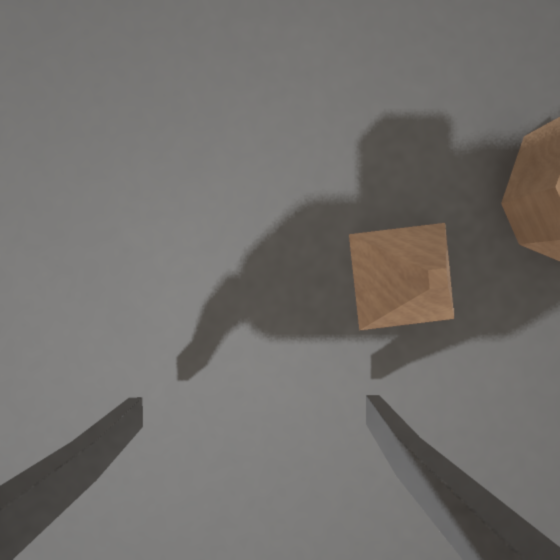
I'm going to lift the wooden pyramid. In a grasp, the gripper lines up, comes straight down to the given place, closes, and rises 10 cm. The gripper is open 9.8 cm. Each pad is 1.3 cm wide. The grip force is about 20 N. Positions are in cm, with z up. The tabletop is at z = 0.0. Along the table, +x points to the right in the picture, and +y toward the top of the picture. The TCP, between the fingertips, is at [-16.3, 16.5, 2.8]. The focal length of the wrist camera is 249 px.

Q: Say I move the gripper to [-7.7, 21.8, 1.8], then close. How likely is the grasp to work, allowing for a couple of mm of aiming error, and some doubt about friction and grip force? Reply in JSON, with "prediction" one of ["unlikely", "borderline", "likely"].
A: {"prediction": "borderline"}

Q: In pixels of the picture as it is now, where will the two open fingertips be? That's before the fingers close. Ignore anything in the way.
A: [333, 290] and [537, 289]
